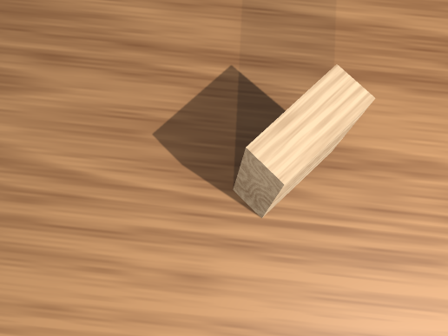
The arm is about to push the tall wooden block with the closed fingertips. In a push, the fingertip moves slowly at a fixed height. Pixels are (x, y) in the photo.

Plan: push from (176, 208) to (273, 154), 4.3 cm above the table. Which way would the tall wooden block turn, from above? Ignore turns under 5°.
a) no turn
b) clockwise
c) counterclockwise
a

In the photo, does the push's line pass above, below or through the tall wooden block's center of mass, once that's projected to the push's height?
Through it

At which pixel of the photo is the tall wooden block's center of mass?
(295, 149)
